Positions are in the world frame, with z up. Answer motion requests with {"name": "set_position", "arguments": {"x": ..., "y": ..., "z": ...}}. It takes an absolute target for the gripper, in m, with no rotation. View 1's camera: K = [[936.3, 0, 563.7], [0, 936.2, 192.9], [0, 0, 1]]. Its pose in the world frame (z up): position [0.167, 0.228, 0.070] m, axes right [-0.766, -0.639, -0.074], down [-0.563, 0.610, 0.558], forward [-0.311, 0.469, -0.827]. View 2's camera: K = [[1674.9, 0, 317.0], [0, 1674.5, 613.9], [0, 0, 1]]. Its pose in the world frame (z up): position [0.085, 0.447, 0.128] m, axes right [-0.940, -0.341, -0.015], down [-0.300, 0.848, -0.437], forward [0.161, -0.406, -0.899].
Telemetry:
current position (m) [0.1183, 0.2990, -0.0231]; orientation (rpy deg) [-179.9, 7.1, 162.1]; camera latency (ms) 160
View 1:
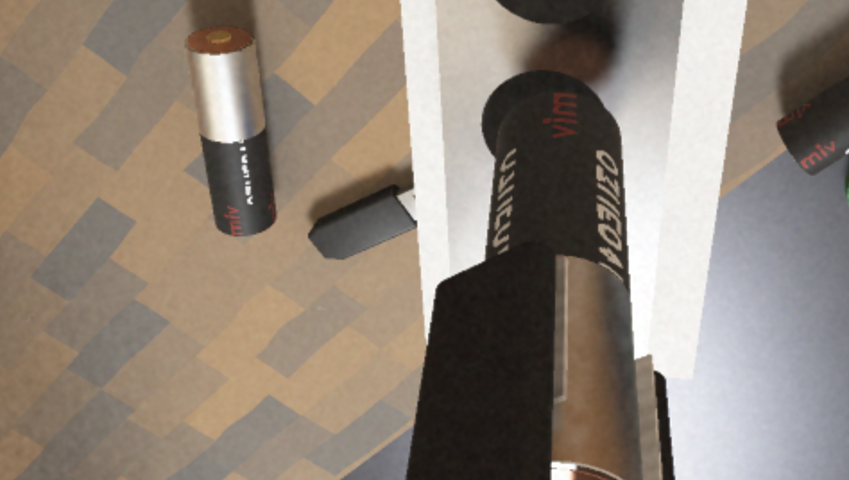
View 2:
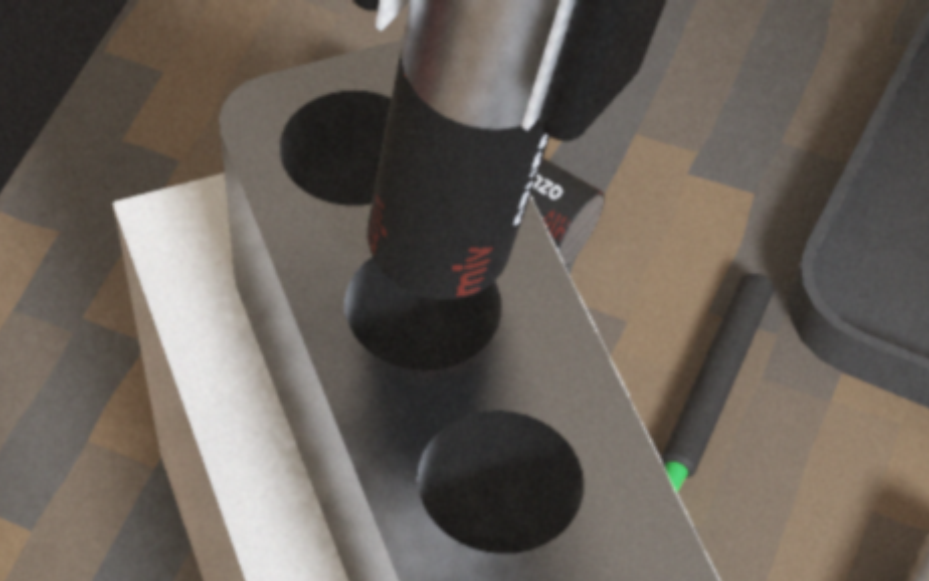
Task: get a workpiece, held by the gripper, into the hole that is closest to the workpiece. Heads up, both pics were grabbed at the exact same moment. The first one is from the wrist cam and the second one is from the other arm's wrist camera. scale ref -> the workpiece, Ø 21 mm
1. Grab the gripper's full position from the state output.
[0.1183, 0.2990, -0.0231]
